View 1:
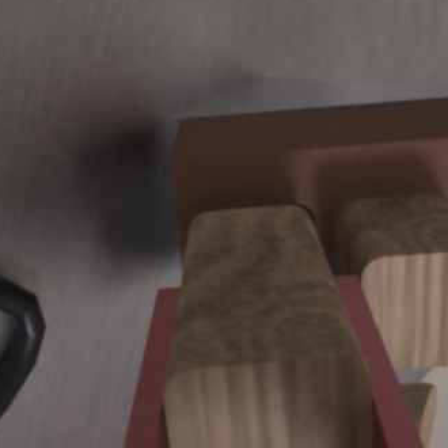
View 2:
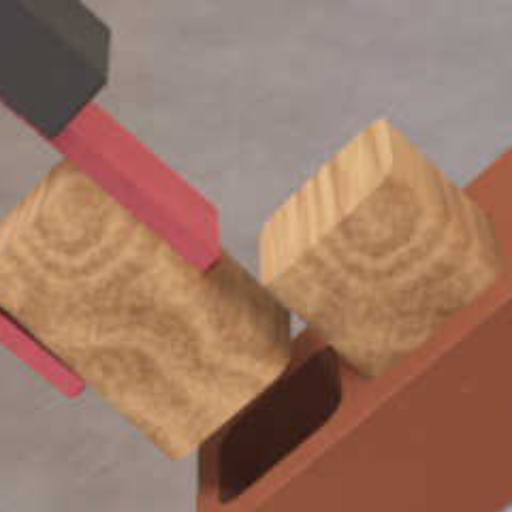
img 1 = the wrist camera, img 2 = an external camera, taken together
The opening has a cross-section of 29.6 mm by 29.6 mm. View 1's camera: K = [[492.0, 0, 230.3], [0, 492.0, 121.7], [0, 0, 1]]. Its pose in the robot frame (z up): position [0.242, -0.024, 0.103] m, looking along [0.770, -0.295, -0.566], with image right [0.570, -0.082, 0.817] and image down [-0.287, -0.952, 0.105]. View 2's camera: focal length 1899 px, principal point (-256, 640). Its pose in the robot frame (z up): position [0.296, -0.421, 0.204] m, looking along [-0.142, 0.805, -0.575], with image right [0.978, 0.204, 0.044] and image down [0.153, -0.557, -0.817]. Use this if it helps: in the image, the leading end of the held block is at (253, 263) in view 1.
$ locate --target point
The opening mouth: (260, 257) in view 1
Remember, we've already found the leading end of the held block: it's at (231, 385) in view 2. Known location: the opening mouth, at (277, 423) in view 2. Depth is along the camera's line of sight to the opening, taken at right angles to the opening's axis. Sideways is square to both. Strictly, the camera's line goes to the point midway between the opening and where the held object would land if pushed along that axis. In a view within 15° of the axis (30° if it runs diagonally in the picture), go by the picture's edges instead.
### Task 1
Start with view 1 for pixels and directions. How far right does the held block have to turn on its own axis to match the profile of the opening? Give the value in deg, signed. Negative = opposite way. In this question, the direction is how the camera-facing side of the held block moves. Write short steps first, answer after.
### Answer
Across its tip, its midline runs from (193, 268) to (313, 259)
Matched to the opening, that would run from (193, 268) to (313, 259)
So it's rolled about 0°
=> 0
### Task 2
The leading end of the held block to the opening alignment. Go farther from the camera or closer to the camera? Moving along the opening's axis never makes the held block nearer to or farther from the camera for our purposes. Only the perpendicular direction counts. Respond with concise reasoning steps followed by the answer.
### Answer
View 1: tip at (253, 263), opening at (260, 257)
View 2: tip at (231, 385), opening at (277, 423)
Let g be the gap along the axis, d the offset away from view 1's camera, and s the offset to the right in view 1
s ≈ -1.9 mm
In view 1 it looks 1.3 mm out along the axis: 0.54 g + 0.84 d + 0.01 s = 1.3
In view 2 it looks 11.0 mm out along the axis: 0.94 g - 0.33 d - 0.11 s = 11.0
Solving: g = 9.8 mm, d = -4.7 mm
=> farther
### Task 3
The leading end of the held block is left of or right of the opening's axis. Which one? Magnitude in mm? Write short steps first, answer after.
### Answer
Tip at (253, 263), opening at (260, 257)
Gap along the axis ≈ 9.8 mm
Pushed straight in, it lands at (251, 242)
Its miss has a component of 7.2 px left
Scale that way ≈ 3.82 px/mm
Offset = 7.2 / 3.82 = 1.9 mm
=> left, 1.9 mm
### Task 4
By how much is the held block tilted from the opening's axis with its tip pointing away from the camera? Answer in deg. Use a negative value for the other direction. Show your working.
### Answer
If it were straight, the held block would be seen about 33° from end-on
It's seen about 30° from end-on
Its rear end leans 33 - 30 = 3° closer to the camera, so its tip points farther from the camera
=> 3
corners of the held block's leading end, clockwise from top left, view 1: (187, 213), (310, 203), (315, 311), (199, 320)
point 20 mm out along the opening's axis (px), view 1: (265, 307)
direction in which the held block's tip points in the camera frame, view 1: [-0.01, -0.24, 0.97]
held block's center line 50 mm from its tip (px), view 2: (35, 205)
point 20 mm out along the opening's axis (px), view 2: (199, 355)
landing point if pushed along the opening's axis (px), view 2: (269, 418)
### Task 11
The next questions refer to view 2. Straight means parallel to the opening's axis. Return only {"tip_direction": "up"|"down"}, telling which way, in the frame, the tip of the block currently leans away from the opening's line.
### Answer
{"tip_direction": "down"}
